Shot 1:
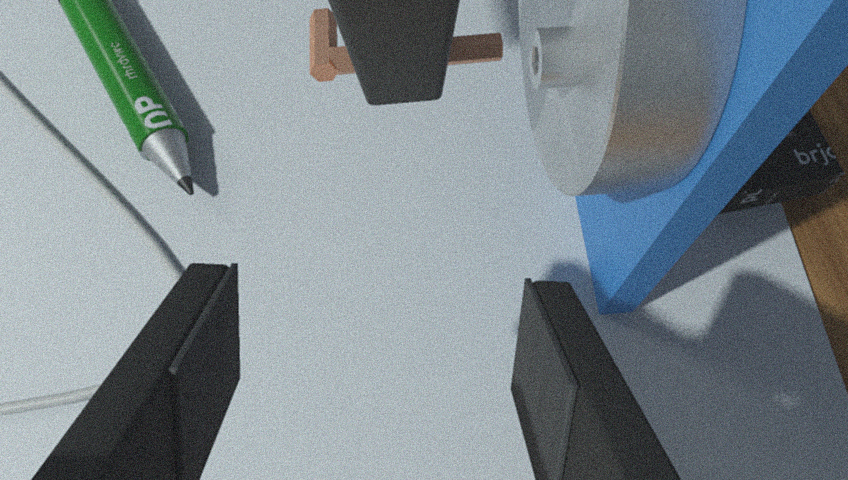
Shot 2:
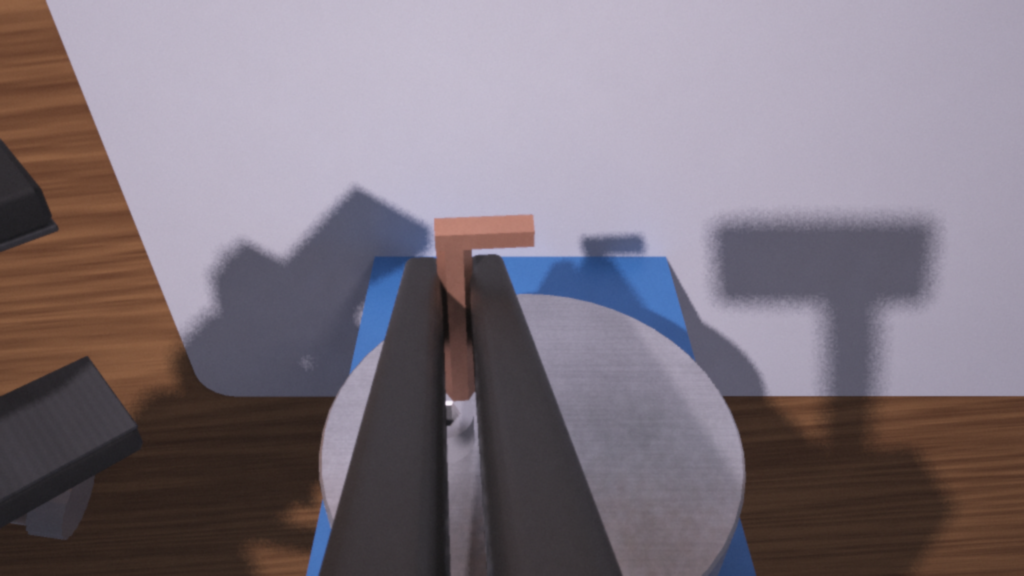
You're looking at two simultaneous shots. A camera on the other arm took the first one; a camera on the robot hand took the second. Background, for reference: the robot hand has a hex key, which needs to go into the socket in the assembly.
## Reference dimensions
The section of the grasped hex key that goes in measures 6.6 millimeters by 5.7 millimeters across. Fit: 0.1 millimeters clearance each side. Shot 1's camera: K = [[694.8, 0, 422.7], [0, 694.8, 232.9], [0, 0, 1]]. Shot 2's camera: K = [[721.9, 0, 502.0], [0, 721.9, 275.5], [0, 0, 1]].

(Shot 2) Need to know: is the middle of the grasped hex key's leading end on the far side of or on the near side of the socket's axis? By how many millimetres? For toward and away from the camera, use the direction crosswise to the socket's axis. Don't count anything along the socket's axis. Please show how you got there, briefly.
Shot 2: tip at [460, 392], socket at [442, 413]
Shot 1: tip at [501, 46], socket at [535, 59]
Let g be the gap along the axis, d the offset away from shot 2's camera, and s the offset to the right in shot 2
s ≈ 4.1 mm
In shot 2 it looks 4.2 mm out along the axis: 0.64 g + 0.77 d - 0.02 s = 4.2
In shot 1 it looks 7.6 mm out along the axis: 0.98 g + 0.15 d + 0.15 s = 7.6
Solving: g = 7.2 mm, d = -0.4 mm
So: 0.4 mm to the near side
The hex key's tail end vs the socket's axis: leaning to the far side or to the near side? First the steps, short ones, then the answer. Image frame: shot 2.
If it were straight, the hex key would be seen about 41° from end-on
It's seen about 43° from end-on
Its tail end leans 43 - 41 = 2° to the far side, so its tip points to the near side
So: far side
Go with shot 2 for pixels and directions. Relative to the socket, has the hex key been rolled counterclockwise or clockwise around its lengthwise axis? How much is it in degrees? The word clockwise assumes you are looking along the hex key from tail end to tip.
4 degrees counterclockwise
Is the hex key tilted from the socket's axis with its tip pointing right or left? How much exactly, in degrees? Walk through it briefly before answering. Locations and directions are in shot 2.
Tip at [460, 392]
30 mm back along its center line: [455, 282]
If it were straight, that would be at [454, 286]
The difference has a component of 0.8 px right
At about 5.31 px/mm, that's 0.8 / 5.31 = 0.2 mm
Its tail end leans asin(0.2 / 30) = 0° that way
So: 0 degrees
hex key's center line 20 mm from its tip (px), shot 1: [415, 54]
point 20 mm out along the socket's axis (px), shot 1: [448, 64]
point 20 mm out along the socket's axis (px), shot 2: [437, 350]
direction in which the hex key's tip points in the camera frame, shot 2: [0.00, 0.79, 0.61]
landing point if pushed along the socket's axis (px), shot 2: [461, 414]
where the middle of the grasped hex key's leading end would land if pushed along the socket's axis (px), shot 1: [532, 44]
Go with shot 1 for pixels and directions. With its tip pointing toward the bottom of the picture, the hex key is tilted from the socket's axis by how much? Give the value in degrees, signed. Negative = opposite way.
-1
